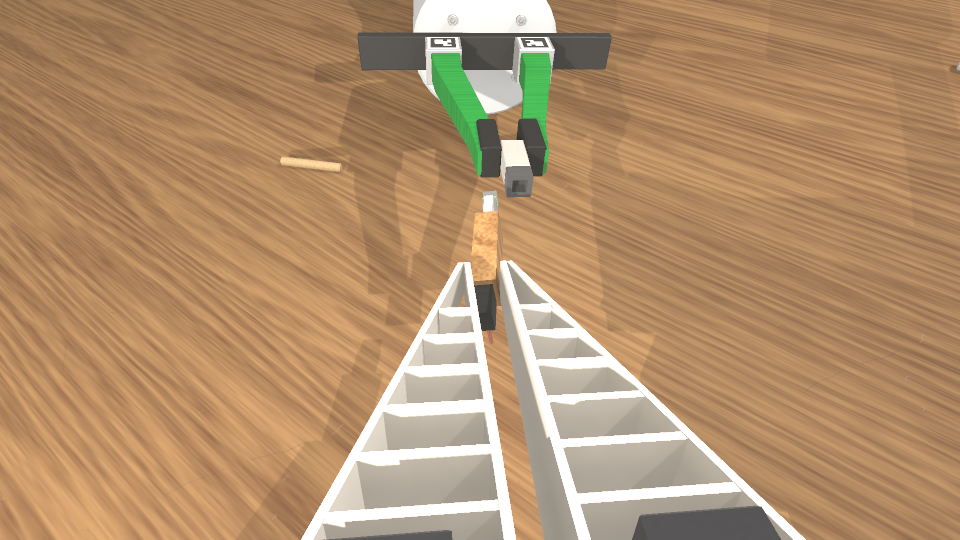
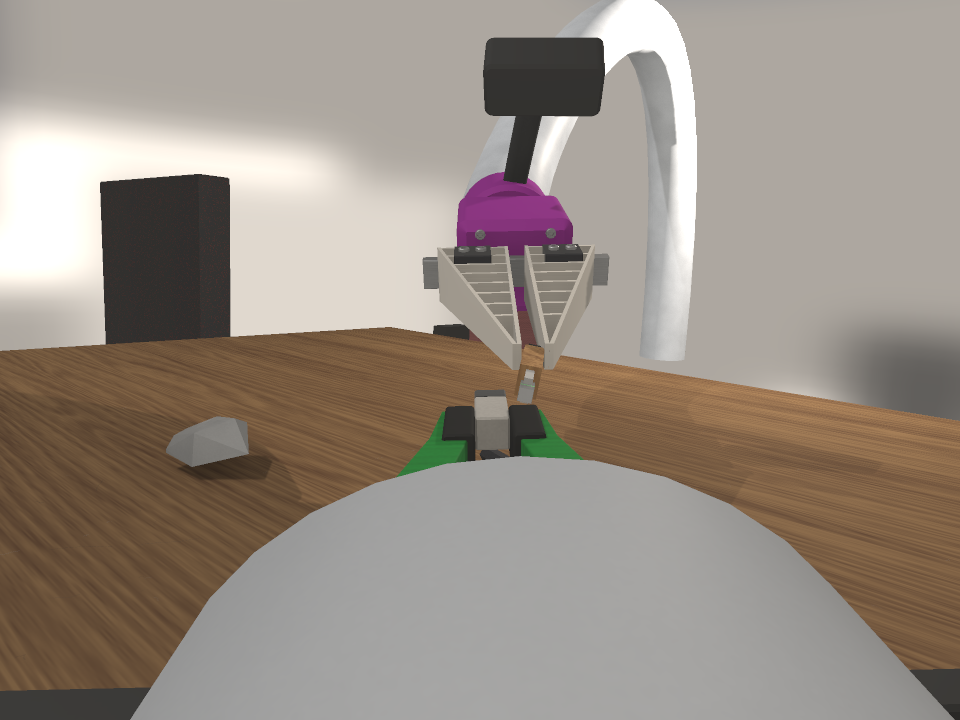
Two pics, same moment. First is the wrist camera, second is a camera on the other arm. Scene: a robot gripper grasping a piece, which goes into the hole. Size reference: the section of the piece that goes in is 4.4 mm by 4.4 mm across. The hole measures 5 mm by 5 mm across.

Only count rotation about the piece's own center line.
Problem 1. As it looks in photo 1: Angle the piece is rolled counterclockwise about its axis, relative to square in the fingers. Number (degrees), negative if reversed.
11.5

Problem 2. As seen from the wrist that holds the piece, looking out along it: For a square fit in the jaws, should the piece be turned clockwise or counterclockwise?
clockwise
